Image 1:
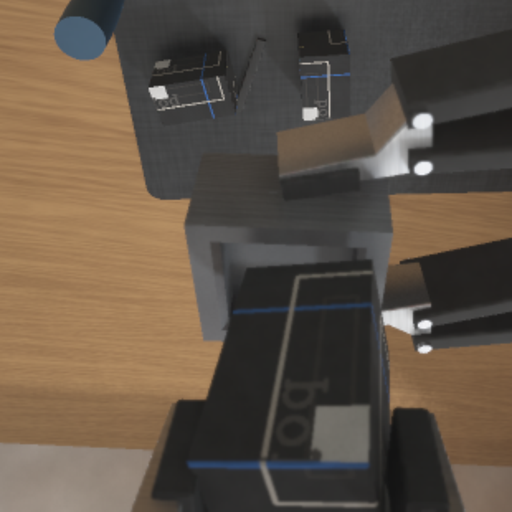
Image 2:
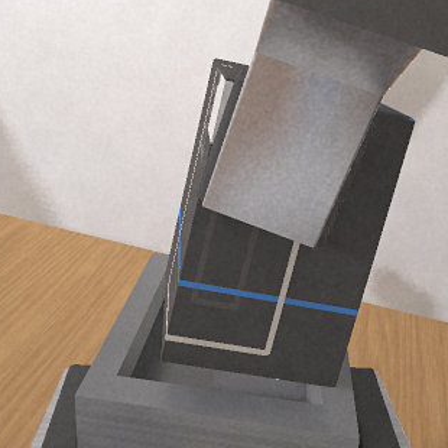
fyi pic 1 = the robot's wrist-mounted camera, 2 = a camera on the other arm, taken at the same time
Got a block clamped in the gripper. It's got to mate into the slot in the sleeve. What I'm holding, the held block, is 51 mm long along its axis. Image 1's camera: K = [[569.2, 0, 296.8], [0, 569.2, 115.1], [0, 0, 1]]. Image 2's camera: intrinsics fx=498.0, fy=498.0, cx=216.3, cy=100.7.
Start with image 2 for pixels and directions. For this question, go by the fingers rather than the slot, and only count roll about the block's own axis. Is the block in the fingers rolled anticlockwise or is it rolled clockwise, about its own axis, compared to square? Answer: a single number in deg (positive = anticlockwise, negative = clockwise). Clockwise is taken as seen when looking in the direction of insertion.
12.1
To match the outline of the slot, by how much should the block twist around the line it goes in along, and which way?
Clockwise, 12.6°.
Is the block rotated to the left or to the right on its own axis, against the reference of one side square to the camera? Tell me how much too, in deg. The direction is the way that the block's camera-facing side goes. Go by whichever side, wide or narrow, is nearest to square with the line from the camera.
right, 14.9°
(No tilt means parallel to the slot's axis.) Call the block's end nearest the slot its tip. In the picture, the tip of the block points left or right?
left
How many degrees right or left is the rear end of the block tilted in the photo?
11.5° right.
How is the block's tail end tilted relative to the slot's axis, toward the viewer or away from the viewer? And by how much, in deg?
away, 4.0°
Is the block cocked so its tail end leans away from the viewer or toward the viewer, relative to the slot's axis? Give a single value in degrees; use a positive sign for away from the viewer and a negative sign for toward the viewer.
4.0
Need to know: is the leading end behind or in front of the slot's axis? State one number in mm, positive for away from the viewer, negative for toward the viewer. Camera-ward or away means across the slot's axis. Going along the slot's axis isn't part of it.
-9
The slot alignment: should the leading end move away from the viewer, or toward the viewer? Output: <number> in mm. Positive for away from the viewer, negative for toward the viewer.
9
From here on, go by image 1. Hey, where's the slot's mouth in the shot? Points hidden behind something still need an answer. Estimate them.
(288, 292)
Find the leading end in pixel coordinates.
(319, 310)
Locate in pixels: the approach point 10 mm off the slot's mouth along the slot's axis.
(286, 325)
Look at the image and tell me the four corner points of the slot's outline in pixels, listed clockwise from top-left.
(218, 247), (358, 252), (349, 332), (227, 326)
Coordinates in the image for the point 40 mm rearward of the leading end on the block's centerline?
(300, 460)
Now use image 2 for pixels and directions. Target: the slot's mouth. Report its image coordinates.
(230, 322)
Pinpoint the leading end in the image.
(239, 320)
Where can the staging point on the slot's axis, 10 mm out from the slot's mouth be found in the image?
(231, 283)
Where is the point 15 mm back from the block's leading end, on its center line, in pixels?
(256, 255)
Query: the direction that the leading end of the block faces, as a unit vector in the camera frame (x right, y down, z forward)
[-0.22, 0.96, 0.17]
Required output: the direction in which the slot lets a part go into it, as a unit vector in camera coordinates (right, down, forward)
[-0.02, 0.97, 0.23]
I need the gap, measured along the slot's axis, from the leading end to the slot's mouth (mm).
7 mm
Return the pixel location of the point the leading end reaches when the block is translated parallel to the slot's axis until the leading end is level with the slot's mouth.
(238, 350)
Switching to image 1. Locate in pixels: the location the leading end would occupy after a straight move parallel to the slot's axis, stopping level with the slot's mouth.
(320, 287)
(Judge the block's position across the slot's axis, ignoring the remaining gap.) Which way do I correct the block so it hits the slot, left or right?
left
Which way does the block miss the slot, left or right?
right
